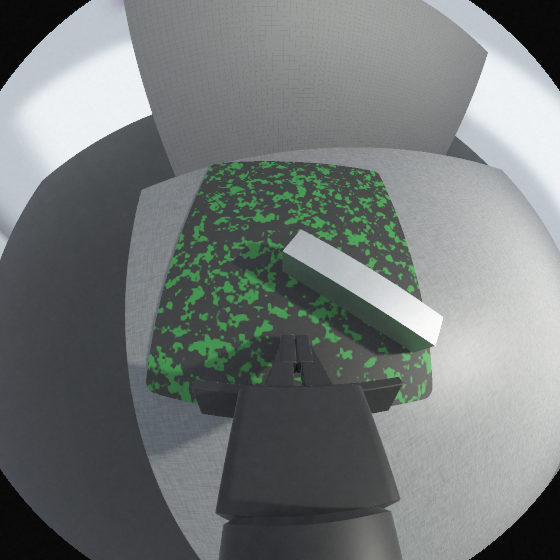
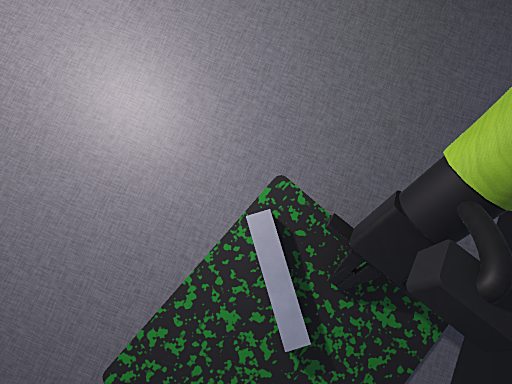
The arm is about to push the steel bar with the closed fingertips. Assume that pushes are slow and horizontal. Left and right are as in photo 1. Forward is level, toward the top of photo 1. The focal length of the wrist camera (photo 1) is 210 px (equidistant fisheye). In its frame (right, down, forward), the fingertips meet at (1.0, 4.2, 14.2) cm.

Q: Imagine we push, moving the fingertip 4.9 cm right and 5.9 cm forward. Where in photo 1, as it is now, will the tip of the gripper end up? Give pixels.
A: (350, 267)

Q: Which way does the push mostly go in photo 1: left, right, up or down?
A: up

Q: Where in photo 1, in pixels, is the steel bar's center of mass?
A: (363, 293)

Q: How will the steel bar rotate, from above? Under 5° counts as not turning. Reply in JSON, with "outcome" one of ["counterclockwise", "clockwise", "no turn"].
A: {"outcome": "clockwise"}

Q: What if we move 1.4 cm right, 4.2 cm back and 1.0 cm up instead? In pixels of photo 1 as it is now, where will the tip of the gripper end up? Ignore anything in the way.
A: (319, 400)

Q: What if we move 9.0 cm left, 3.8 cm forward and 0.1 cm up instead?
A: (181, 289)

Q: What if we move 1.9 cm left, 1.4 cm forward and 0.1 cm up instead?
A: (267, 321)

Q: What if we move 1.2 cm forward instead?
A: (294, 324)
